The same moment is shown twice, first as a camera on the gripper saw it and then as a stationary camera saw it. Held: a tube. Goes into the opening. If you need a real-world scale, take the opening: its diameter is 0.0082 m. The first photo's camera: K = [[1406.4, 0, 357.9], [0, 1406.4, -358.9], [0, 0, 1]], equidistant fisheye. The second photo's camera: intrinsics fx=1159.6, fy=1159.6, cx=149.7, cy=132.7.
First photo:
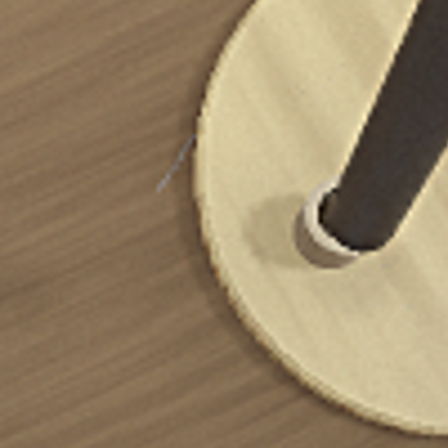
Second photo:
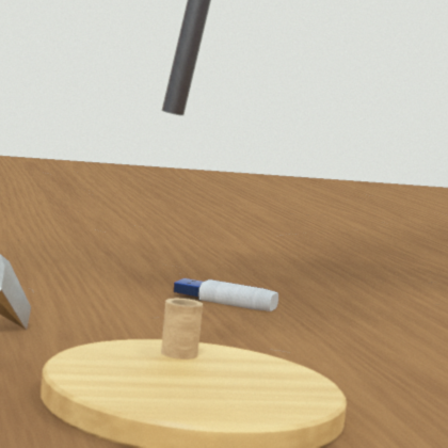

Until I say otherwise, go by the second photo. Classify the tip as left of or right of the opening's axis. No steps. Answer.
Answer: left
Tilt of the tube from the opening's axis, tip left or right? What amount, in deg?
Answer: 8° left
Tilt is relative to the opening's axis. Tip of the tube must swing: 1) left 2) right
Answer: 2
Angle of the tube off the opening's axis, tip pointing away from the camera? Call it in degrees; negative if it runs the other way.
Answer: 4
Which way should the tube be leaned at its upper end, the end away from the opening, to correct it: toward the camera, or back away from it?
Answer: Back away from it
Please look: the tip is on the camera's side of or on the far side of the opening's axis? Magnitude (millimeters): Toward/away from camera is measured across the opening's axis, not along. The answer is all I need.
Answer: 9.8 mm to the far side
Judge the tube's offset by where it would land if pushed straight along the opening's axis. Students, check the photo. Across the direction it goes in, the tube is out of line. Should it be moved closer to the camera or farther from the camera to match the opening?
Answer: Closer
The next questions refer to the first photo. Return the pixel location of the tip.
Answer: (361, 218)
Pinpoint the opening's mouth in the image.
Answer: (345, 213)
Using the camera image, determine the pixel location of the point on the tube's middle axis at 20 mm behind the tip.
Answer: (399, 146)
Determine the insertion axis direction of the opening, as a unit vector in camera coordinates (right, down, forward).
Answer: [-0.15, 0.55, 0.82]
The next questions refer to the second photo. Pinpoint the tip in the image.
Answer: (172, 112)
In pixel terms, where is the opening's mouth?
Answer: (184, 302)
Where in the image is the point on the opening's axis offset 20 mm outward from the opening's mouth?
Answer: (190, 239)
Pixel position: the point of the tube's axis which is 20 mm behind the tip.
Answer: (187, 52)
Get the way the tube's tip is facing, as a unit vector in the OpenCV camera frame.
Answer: [-0.22, 0.97, 0.13]
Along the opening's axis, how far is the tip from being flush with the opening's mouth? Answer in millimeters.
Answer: 58.7 mm
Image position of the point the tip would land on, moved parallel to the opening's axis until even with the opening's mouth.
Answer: (155, 293)
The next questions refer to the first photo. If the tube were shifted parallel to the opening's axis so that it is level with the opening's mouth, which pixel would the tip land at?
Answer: (298, 291)
